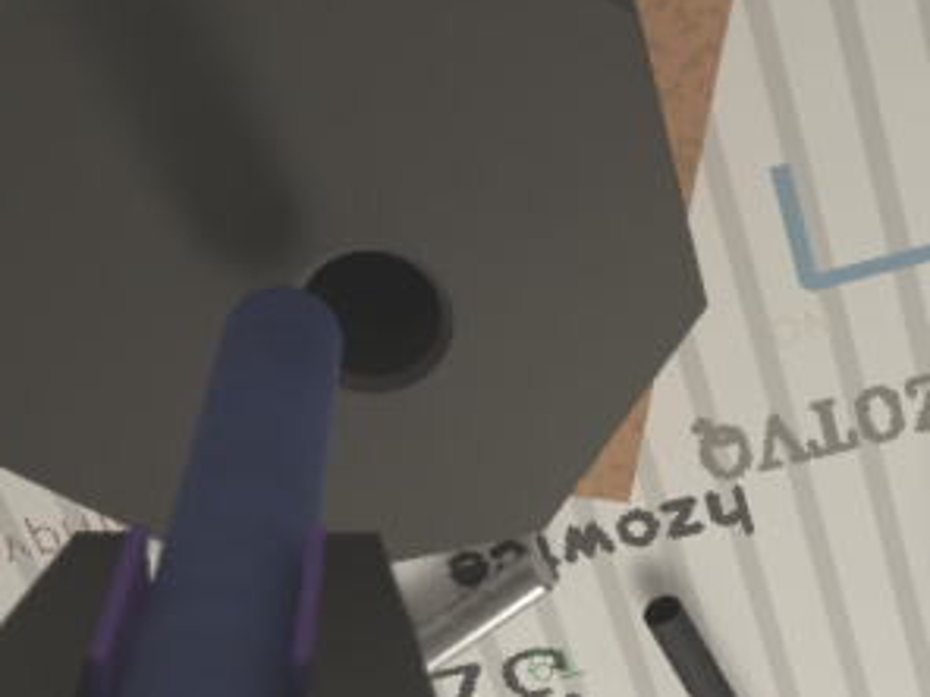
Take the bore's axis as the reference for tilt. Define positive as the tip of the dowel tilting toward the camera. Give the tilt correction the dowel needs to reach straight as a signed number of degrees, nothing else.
3
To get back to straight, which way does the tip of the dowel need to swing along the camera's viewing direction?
Toward the camera
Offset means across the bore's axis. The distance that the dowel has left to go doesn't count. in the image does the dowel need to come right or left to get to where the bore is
right
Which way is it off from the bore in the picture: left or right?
Left
